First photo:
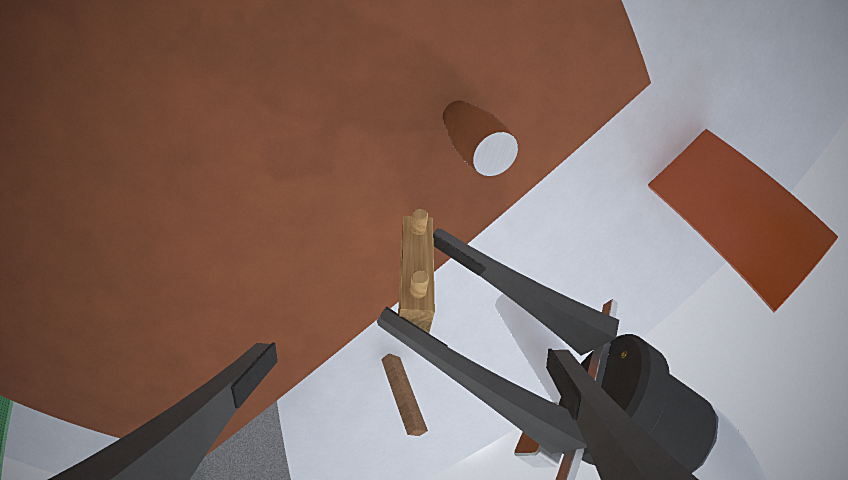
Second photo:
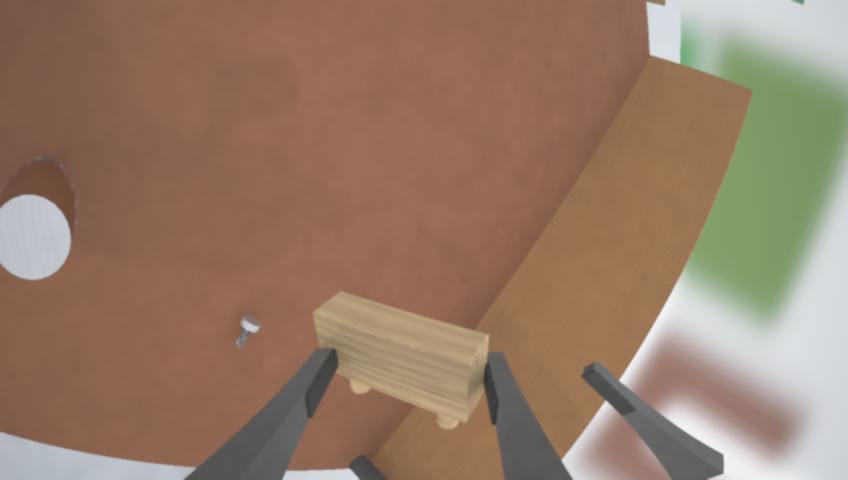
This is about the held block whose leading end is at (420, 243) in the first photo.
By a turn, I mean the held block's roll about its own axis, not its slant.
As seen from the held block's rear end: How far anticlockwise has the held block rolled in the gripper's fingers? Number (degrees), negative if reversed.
-26

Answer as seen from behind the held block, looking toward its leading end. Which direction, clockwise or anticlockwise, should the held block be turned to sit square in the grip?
anticlockwise

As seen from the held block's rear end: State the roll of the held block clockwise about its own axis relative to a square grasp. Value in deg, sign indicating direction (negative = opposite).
26
